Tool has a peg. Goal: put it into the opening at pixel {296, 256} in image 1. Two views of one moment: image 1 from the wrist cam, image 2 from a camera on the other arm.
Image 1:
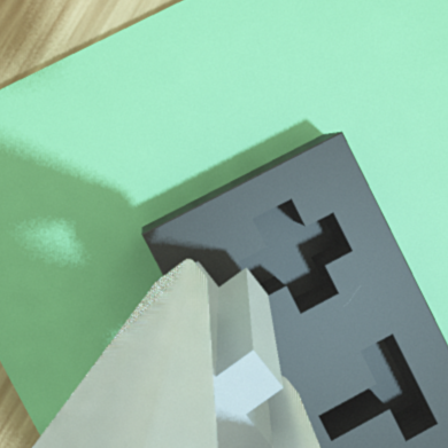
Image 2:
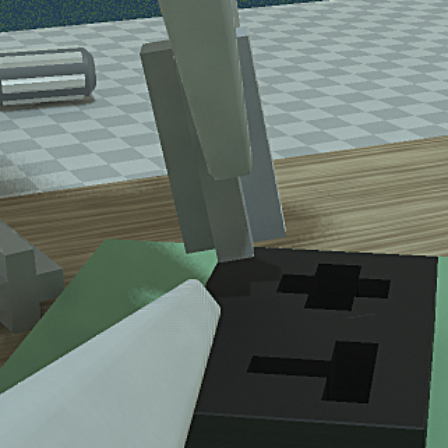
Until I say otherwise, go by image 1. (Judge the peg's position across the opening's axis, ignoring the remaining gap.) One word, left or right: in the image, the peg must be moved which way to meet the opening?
right

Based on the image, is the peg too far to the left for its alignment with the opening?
Yes

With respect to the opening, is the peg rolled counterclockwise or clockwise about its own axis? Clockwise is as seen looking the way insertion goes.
counterclockwise

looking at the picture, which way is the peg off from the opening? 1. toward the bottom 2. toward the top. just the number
1

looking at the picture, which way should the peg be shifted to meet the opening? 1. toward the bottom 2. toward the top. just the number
2

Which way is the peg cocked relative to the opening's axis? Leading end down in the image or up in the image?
up

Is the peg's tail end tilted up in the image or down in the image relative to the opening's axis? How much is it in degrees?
down, 8°

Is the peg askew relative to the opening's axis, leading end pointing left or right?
right

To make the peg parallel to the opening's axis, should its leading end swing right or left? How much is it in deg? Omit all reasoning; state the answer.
left, 6°

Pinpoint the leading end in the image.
[215, 311]

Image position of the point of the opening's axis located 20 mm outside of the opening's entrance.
[316, 270]

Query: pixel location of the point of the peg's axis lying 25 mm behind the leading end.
[213, 363]

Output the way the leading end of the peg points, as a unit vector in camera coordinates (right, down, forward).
[0.00, -0.16, 0.99]

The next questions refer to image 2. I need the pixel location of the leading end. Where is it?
[236, 238]

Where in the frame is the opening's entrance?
[334, 286]

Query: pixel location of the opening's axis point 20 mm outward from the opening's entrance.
[335, 192]

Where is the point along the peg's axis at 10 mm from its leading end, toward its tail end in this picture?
[226, 192]

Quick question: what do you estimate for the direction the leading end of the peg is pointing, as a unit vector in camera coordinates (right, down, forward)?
[0.15, 0.89, 0.43]

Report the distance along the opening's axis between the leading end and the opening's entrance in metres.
0.010 m

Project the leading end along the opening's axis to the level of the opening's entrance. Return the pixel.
[237, 281]

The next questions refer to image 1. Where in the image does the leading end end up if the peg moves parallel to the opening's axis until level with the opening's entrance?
[211, 302]

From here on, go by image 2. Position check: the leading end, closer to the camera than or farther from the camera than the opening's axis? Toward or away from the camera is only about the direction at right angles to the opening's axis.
farther

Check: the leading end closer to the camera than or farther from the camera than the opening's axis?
farther
